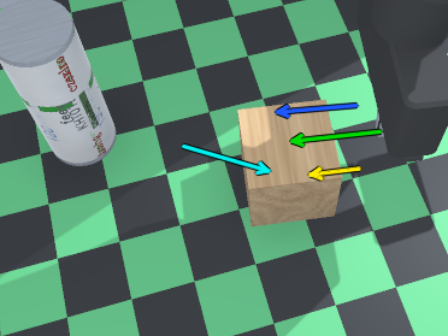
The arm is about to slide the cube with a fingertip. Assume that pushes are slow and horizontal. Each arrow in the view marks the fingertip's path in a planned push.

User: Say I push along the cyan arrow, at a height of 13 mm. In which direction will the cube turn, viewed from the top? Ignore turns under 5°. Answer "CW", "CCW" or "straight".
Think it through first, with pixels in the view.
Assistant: The push goes from (183, 146) to (268, 170).
In the view, it goes mostly right.
The center of mass is at (287, 164). Projected to the push's height, it's at (287, 176).
The push's line passes through the center of mass.
Pushing right, through the center of mass, slides it with almost no turn.
Answer: straight
